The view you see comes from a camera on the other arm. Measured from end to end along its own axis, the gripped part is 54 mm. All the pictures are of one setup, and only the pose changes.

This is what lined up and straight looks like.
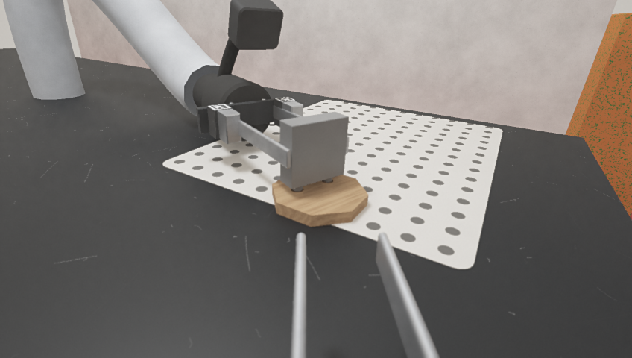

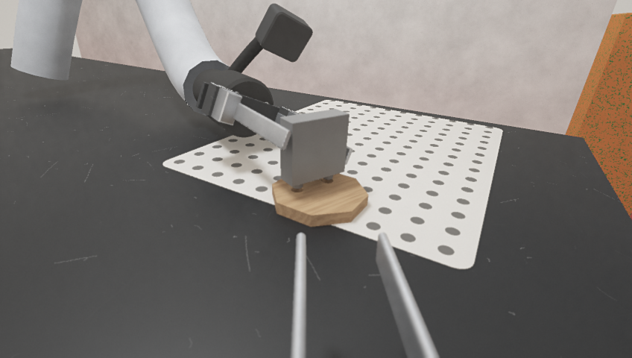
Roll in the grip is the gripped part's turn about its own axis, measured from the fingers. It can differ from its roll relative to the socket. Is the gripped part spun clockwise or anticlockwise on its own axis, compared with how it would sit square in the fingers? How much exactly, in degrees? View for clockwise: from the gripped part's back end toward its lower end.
0°
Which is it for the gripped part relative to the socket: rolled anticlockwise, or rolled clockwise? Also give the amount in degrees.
0°
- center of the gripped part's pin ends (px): [313, 182]
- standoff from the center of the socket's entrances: 2 mm

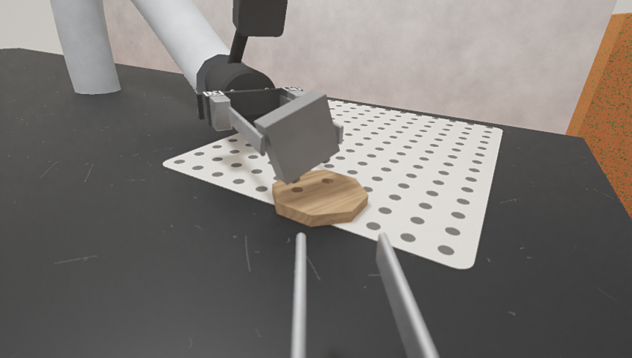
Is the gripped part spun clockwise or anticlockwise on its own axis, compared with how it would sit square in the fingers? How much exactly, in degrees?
anticlockwise, 7°
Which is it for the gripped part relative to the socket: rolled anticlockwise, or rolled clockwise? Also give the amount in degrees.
clockwise, 1°
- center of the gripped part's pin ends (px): [310, 170]
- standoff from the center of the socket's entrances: 14 mm

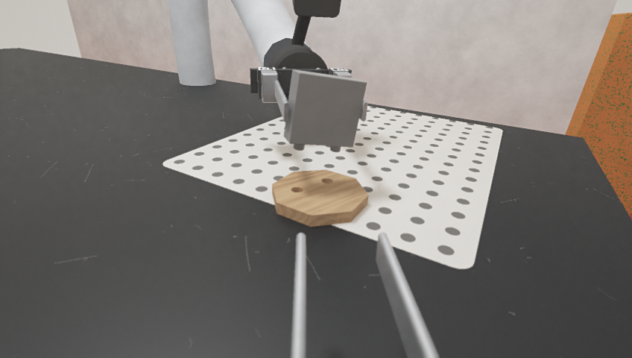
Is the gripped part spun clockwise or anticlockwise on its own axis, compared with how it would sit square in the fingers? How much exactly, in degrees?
anticlockwise, 9°
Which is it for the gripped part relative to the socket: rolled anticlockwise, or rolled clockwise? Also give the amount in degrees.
clockwise, 16°
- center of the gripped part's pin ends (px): [317, 150]
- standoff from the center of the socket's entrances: 30 mm

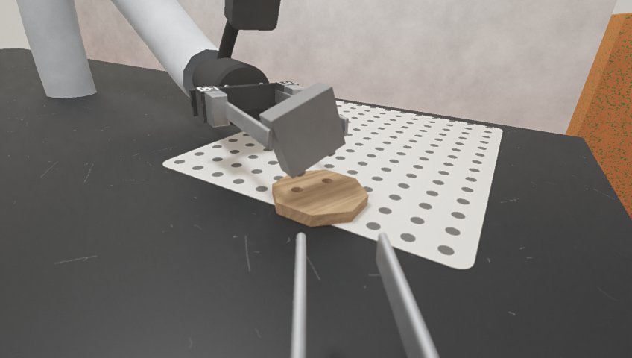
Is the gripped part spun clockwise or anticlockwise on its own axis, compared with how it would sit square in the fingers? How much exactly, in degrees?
anticlockwise, 2°
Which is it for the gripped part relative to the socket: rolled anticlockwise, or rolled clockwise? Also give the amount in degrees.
clockwise, 1°
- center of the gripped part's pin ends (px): [316, 163]
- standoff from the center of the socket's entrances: 20 mm

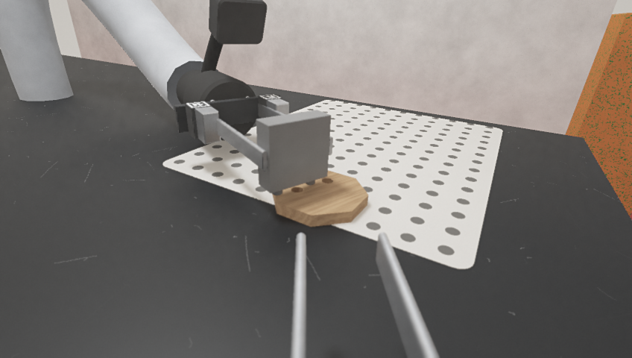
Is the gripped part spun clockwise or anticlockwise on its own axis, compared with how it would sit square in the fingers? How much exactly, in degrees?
anticlockwise, 2°
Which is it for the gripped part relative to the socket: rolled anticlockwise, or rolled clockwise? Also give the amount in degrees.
anticlockwise, 1°
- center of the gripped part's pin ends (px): [294, 188]
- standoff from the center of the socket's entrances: 5 mm

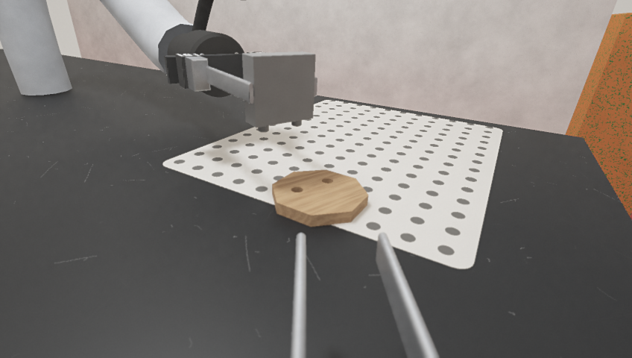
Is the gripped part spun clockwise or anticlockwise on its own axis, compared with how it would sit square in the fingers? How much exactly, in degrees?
0°
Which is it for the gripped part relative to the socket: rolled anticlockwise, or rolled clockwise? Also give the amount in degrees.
0°
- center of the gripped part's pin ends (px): [280, 128]
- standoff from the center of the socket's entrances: 42 mm

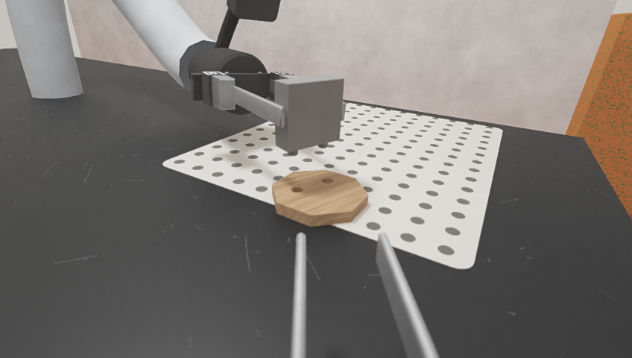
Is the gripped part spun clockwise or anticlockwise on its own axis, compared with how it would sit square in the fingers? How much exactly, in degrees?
anticlockwise, 3°
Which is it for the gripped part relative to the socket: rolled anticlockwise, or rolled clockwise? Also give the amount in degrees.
anticlockwise, 3°
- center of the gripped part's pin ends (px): [308, 150]
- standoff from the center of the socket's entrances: 26 mm
